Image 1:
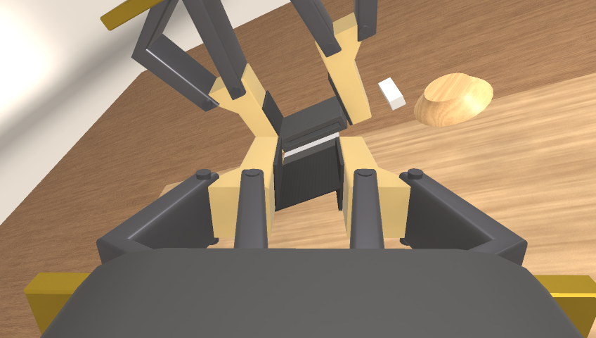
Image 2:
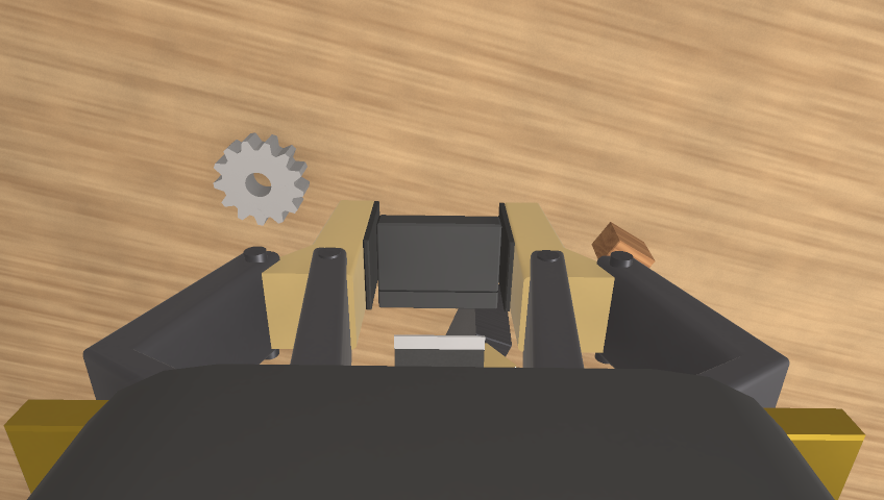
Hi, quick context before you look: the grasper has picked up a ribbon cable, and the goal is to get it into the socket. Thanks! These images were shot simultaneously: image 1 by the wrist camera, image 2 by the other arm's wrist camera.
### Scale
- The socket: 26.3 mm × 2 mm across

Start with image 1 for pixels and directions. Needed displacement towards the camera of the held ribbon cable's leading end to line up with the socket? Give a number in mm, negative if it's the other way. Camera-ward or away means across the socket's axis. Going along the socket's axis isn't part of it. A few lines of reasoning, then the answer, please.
Image 1: leading end at (311, 143), socket at (312, 134)
Image 2: leading end at (439, 335), socket at (438, 302)
Let g be the gap along the axis, d the offset away from image 1's camera, and s the offset to the right in image 1
s ≈ 0.0 mm
In image 1 it looks 3.7 mm out along the axis: 0.48 g + 0.88 d = 3.7
In image 2 it looks 9.2 mm out along the axis: 0.89 g - 0.4 d - 0.22 s = 9.2
Solving: g = 9.8 mm, d = -1.2 mm
Answer: -1.2

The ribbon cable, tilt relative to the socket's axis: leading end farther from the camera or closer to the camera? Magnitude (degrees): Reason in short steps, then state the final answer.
If it were straight, the ribbon cable would be seen about 30° from end-on
It's seen about 30° from end-on
Its rear end leans 30 - 30 = 0°
Answer: 0 deg

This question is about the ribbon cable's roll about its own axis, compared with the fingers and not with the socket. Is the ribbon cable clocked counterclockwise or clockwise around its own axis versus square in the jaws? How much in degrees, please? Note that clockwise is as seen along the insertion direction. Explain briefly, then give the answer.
Across its leading end, its midline runs from (285, 153) to (338, 132)
Square in the fingers, that would run from (282, 142) to (340, 143)
So it's rolled about 25° counterclockwise
Answer: counterclockwise, 25 deg

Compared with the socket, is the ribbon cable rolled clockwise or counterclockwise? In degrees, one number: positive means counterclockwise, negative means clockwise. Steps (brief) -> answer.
Across its leading end, its midline runs from (285, 153) to (338, 132)
Matched to the socket, that would run from (285, 153) to (338, 132)
So it's rolled about 0°
Answer: 0
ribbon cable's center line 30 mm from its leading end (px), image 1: (308, 184)
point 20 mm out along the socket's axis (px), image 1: (310, 158)
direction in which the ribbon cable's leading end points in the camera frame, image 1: [0.07, -0.55, 0.83]
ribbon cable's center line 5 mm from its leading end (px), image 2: (439, 351)
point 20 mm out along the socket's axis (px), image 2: (437, 365)
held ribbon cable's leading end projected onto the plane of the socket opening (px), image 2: (440, 304)
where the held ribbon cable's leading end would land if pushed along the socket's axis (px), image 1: (312, 132)
